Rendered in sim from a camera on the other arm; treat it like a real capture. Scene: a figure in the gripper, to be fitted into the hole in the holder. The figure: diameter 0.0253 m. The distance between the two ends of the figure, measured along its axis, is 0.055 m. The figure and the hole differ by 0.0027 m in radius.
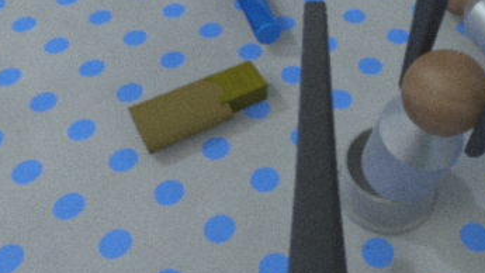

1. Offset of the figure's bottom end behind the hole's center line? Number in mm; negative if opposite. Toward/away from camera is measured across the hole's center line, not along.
-7.6
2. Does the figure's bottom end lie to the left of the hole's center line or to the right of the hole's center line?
right
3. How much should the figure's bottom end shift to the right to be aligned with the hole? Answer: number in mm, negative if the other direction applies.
-3.1
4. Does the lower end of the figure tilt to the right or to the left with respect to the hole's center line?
left
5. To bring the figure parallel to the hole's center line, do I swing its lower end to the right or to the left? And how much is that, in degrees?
right, 10 degrees
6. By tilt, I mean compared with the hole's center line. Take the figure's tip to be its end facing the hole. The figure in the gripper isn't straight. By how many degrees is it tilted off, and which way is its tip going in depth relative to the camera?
7°, tip away from the camera
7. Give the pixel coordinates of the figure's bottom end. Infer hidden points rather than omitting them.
(399, 165)
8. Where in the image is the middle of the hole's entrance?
(390, 161)
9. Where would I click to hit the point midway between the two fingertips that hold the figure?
(438, 120)
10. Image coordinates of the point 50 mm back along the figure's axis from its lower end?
(453, 80)
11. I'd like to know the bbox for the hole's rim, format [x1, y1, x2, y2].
[346, 126, 435, 200]
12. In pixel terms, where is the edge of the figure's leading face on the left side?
(363, 155)
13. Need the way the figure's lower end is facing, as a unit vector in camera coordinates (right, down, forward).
[-0.16, 0.56, 0.81]
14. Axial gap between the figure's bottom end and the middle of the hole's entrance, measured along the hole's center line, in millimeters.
8.9 mm
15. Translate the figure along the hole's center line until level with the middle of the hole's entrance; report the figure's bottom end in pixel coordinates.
(396, 181)
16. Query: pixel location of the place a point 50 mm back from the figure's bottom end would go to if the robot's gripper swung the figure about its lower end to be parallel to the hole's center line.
(421, 53)
